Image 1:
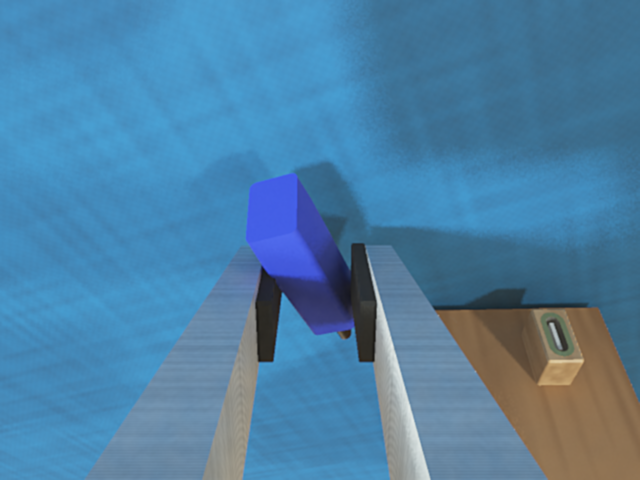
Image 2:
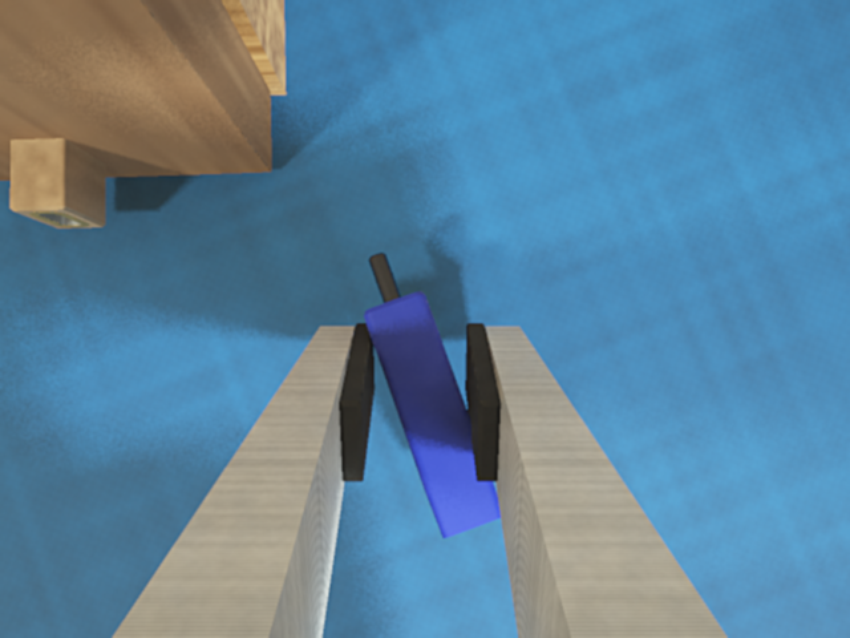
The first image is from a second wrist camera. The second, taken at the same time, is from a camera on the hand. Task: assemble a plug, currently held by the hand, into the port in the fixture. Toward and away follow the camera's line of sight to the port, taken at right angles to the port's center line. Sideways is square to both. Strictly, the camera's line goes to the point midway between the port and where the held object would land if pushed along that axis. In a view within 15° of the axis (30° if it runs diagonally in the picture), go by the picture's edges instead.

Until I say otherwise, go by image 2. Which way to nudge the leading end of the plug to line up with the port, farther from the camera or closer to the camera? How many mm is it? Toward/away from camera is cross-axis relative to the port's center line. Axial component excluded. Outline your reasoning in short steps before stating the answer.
Image 2: tip at (378, 260), port at (60, 219)
Image 1: tip at (345, 321), port at (557, 333)
Let g be the gap along the axis, d the offset away from image 2's camera, and s the offset to the right in image 2
s ≈ 42.4 mm
In image 2 it looks 3.4 mm out along the axis: 0.98 g + 0.19 d - 0.04 s = 3.4
In image 1 it looks -16.1 mm out along the axis: 0.63 g + 0.73 d - 0.27 s = -16.1
Solving: g = 7.7 mm, d = -13.0 mm
Answer: farther, 13.0 mm
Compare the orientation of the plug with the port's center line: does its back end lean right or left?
right
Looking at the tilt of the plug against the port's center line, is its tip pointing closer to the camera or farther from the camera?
farther
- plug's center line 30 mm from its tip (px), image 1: (289, 233)
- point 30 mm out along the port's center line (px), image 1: (606, 234)
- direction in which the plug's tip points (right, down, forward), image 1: [0.34, 0.59, 0.74]
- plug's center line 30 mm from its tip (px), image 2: (453, 470)
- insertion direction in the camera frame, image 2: [-0.03, -1.00, 0.08]
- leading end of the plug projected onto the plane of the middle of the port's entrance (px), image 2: (376, 207)
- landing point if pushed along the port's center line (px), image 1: (344, 341)
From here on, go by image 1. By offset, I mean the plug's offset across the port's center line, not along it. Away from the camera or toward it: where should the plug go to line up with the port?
Away from it
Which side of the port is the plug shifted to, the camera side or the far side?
The camera side, 16.8 mm.
